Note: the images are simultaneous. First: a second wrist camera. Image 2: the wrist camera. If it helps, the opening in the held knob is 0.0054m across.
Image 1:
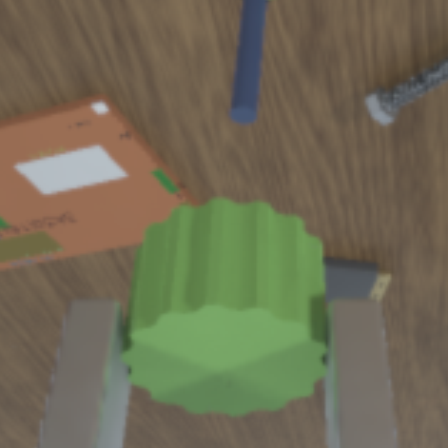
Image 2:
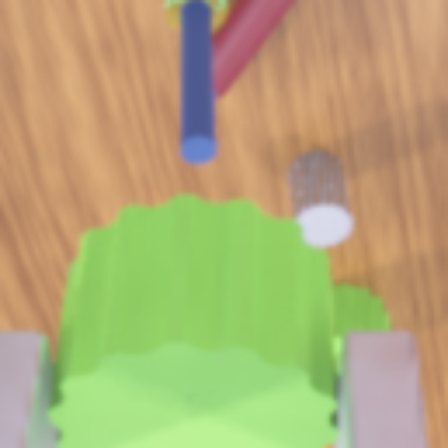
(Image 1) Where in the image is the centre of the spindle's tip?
[243, 115]
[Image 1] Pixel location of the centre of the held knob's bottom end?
[230, 259]
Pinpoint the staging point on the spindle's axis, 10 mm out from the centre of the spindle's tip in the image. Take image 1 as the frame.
[239, 159]
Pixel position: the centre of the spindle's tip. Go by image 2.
[198, 150]
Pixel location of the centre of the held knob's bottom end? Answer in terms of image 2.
[201, 279]
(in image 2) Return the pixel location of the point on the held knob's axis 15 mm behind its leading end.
[196, 392]
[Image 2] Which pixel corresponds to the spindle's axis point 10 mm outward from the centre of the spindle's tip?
[199, 199]
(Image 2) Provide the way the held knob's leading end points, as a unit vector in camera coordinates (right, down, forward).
[0.00, -0.65, 0.76]
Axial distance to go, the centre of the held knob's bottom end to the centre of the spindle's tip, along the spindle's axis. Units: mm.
27.9 mm
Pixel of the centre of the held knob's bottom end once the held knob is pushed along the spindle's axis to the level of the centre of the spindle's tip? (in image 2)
[198, 130]
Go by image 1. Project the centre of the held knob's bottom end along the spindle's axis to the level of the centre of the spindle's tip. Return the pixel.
[243, 128]
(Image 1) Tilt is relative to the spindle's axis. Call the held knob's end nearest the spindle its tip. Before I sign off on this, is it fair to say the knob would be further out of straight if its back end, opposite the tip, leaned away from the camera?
No
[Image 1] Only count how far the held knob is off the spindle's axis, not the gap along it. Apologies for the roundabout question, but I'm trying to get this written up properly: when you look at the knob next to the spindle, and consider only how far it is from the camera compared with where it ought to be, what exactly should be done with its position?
Move it closer to the camera
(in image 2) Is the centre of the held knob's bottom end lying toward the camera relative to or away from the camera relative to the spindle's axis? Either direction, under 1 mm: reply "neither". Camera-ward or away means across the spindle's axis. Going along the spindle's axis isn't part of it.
Toward
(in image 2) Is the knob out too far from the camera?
No
